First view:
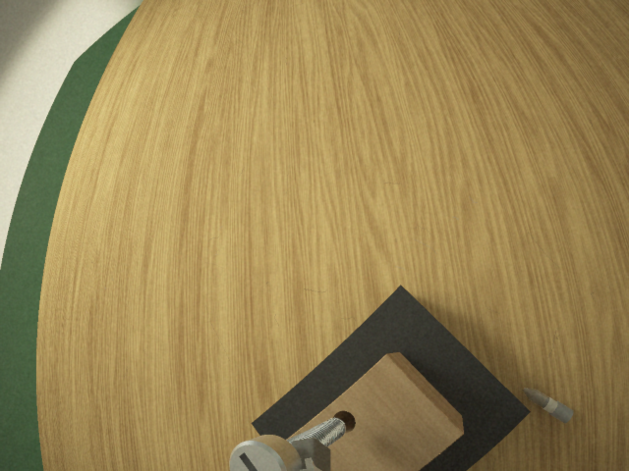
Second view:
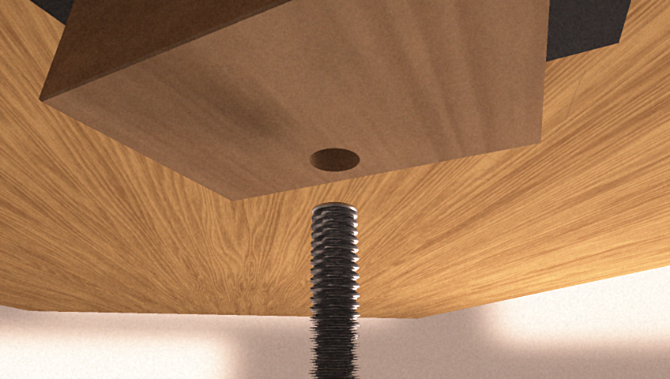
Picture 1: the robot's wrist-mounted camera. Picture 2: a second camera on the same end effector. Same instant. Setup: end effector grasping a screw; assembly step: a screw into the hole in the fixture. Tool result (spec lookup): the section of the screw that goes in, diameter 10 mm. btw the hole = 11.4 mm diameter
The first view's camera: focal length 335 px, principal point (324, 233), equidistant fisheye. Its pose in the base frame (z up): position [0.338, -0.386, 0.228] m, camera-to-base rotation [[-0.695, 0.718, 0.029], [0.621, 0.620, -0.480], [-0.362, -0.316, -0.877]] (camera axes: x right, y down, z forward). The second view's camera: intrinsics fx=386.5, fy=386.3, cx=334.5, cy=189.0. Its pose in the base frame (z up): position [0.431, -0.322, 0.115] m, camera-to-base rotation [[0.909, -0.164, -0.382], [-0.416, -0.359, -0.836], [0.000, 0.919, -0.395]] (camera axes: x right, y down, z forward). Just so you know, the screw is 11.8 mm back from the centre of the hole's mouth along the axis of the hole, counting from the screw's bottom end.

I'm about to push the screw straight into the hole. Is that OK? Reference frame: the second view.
Yes. It's lined up and straight, so slide it straight in.
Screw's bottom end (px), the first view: (335, 427)
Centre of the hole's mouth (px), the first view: (343, 422)
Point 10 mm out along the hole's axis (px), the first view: (336, 426)
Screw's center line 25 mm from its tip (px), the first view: (313, 441)
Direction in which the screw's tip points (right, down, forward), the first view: [0.36, 0.32, 0.88]
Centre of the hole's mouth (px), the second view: (334, 160)
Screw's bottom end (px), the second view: (334, 209)
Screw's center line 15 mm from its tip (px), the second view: (334, 281)
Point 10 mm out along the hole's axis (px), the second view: (334, 202)
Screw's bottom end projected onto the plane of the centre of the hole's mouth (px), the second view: (334, 160)
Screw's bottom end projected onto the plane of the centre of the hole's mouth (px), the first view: (343, 422)
